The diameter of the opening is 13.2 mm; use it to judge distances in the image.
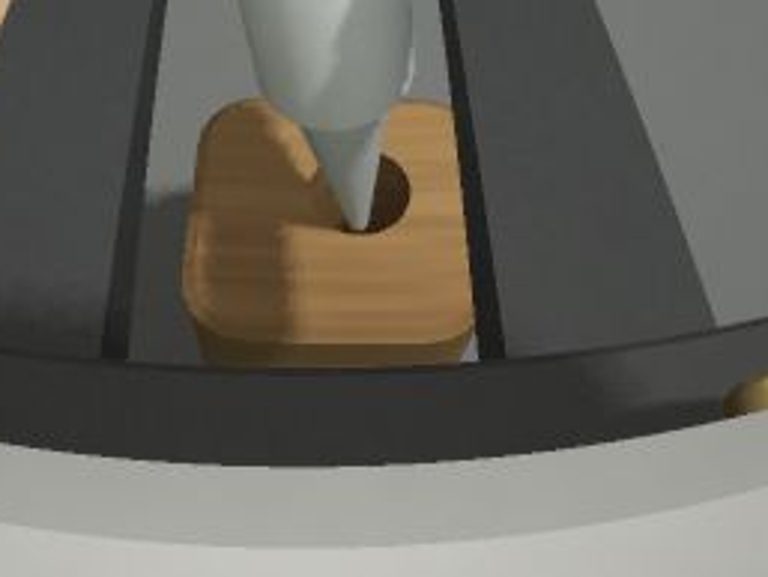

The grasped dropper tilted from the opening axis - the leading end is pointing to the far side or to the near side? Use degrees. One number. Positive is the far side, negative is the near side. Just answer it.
-1
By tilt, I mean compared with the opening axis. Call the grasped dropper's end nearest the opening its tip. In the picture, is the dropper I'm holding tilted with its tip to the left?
No
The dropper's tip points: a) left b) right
b
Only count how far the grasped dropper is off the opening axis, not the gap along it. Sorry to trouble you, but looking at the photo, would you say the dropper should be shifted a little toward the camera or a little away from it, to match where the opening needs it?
away
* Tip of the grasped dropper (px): [358, 222]
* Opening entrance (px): [360, 191]
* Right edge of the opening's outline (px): [410, 195]
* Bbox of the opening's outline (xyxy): [309, 149, 410, 234]
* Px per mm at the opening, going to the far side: 6.5
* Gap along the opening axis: 1.3 mm
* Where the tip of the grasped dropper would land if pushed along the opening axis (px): [358, 226]
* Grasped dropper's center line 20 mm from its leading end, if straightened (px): [367, 145]
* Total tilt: 7°
